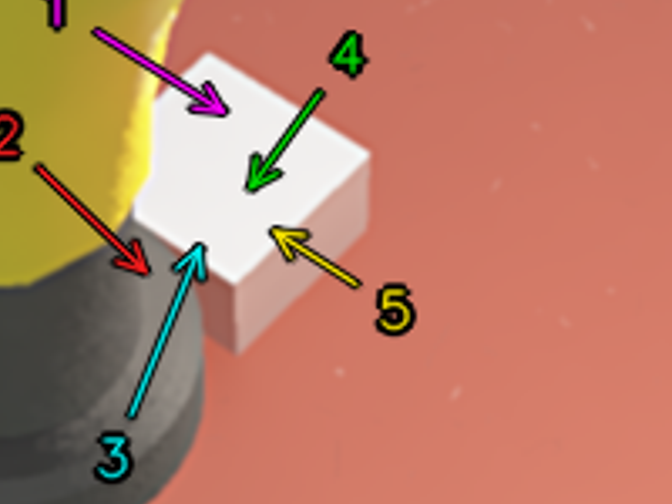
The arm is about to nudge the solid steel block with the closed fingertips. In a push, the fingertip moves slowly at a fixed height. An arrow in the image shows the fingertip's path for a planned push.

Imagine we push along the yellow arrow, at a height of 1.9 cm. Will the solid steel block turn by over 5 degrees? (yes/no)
no
